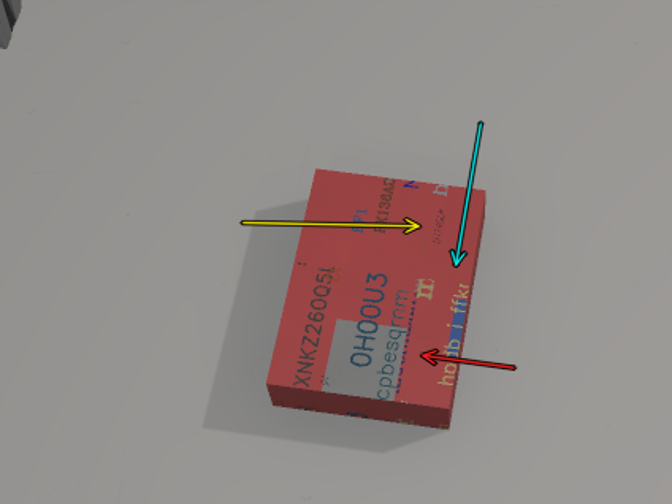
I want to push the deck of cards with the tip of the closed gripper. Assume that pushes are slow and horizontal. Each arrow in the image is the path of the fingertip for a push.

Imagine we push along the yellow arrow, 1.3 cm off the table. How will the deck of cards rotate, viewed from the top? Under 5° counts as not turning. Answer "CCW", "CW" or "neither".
CW

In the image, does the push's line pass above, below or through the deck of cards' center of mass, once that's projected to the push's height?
Above it

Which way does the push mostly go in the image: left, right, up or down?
right

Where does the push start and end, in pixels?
From [242, 222] to [418, 226]
